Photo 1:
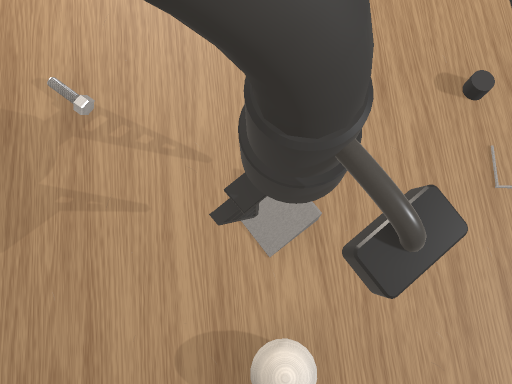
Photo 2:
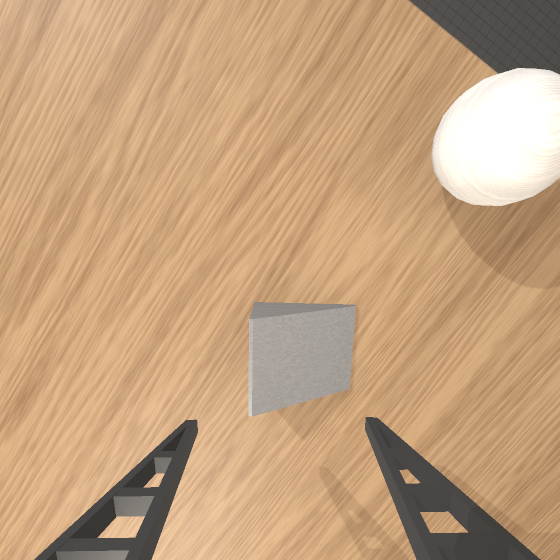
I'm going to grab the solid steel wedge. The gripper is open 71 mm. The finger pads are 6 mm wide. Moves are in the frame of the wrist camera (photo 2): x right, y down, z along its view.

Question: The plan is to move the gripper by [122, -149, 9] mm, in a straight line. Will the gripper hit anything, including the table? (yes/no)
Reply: yes
